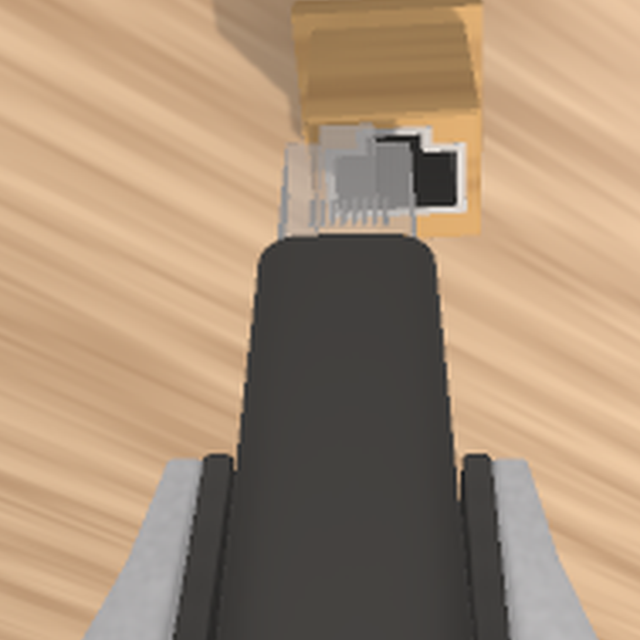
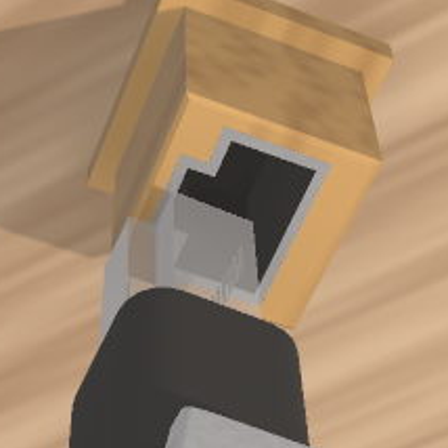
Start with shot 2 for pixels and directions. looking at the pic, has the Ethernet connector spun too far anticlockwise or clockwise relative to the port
clockwise

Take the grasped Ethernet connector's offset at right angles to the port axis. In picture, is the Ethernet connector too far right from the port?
No

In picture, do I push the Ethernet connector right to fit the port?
Yes

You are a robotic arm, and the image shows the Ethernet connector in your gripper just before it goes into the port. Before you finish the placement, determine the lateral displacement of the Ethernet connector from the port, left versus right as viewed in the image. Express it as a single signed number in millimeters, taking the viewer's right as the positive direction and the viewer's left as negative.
-5 mm

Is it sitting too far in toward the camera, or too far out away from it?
Too far out away from it

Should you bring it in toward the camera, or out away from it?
In toward the camera
